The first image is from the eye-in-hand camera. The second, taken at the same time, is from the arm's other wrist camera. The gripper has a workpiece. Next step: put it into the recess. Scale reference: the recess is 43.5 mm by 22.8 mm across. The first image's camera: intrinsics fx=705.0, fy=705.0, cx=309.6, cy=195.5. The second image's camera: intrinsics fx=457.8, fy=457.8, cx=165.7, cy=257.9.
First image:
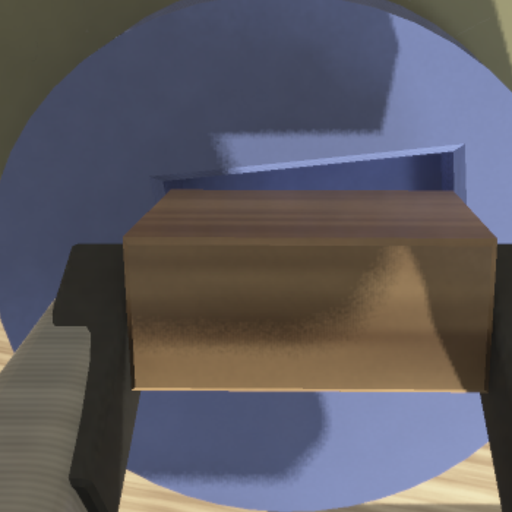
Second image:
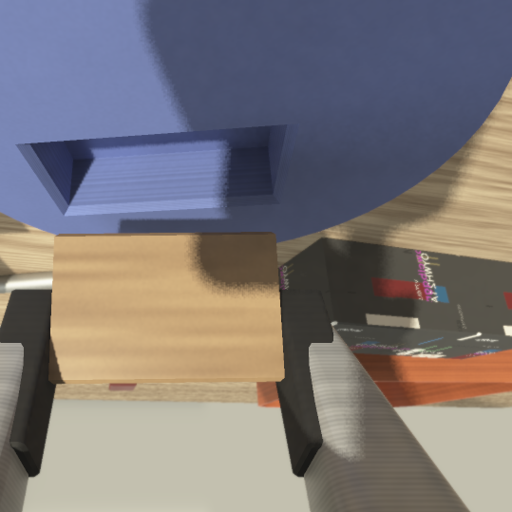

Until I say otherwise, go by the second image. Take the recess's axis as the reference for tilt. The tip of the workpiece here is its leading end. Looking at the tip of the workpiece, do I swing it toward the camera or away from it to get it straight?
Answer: Away
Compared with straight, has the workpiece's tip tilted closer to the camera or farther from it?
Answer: Closer to the camera.
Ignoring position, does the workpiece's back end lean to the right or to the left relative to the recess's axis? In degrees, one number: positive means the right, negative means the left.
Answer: 1
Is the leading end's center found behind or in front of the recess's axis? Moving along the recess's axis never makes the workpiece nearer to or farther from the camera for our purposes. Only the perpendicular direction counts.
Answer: behind
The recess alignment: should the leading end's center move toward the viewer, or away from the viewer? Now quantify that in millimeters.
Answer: 4.2 mm toward
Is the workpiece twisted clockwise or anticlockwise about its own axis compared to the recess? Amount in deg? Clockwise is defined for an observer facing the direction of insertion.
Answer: 6 degrees clockwise
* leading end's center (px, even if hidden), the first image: (311, 249)
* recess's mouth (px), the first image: (314, 239)
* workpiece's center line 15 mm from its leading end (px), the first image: (310, 286)
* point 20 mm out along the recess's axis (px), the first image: (315, 309)
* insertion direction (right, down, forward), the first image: [0.00, -0.39, 0.92]
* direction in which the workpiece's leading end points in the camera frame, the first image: [0.01, -0.21, 0.98]
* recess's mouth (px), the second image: (162, 177)
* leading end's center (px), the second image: (165, 243)
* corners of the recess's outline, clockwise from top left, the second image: (27, 149), (288, 130), (273, 200), (68, 212)
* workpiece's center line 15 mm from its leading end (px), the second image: (166, 324)
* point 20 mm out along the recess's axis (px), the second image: (162, 277)
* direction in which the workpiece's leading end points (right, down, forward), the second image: [-0.01, -0.98, 0.21]
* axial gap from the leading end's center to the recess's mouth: 11.7 mm
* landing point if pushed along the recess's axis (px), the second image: (165, 189)
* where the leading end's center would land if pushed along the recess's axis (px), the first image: (311, 213)
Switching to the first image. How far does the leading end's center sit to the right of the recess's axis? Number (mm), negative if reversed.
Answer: -0.5
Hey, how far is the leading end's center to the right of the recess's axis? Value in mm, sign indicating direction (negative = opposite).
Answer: -0.5
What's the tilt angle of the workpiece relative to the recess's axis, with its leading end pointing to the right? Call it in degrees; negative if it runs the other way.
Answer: 0
